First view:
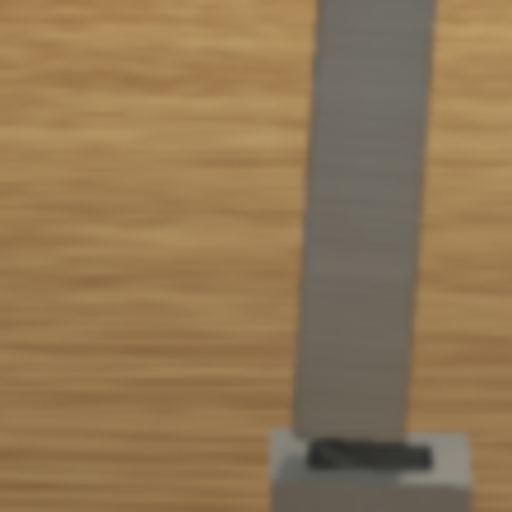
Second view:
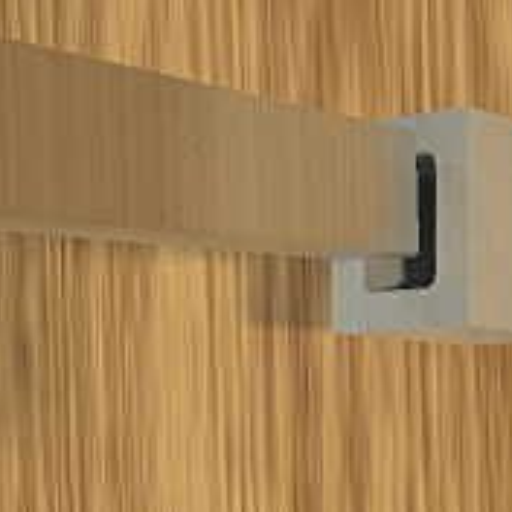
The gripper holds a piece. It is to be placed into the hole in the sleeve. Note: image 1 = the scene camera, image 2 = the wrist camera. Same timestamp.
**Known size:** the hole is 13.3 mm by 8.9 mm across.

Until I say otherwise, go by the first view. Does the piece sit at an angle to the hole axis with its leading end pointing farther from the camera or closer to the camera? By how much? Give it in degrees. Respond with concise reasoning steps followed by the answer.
If it were straight, the piece would be seen about 71° from end-on
It's seen about 78° from end-on
Its tail end leans 78 - 71 = 7° farther from the camera, so its leading end points closer to the camera
Answer: Closer, 7 degrees
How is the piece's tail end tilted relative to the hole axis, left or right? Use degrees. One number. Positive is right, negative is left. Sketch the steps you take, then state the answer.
Leading end at [347, 437]
30 mm back along its center line: [366, 156]
If it were straight, that would be at [350, 163]
The difference has a component of 15.5 px right
At about 9.6 px/mm, that's 15.5 / 9.6 = 1.6 mm
Its tail end leans asin(1.6 / 30) = 3° that way, so its leading end points left
Answer: 3
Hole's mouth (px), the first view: [370, 456]
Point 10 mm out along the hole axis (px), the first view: [371, 367]
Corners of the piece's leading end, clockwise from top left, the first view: [295, 426], [399, 434], [400, 447], [295, 439]
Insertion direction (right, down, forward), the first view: [-0.06, 0.90, 0.44]
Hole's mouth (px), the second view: [397, 223]
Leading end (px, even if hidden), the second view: [384, 196]
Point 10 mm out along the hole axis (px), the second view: [334, 212]
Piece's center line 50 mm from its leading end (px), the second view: [41, 143]
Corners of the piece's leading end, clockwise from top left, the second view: [353, 143], [413, 136], [416, 250], [357, 255]
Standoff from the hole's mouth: 2.1 mm
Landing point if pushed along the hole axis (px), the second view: [398, 199]
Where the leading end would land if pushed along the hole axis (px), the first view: [347, 456]
